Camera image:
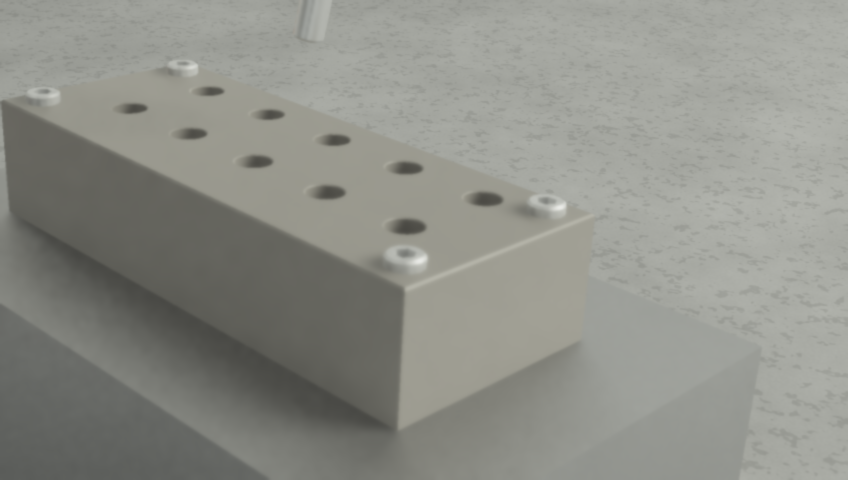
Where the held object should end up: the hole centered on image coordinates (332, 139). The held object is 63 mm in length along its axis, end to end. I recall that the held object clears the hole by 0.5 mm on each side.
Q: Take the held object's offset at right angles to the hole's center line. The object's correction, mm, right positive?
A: 5 mm
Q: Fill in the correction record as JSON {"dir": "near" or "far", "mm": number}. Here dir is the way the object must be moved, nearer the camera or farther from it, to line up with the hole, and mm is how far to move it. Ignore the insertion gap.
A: {"dir": "near", "mm": 4}
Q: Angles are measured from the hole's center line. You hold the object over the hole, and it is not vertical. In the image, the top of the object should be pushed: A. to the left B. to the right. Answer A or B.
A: A
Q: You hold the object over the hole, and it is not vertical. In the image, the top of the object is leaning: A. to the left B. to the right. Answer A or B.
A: B
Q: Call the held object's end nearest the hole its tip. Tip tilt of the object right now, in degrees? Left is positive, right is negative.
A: +11°
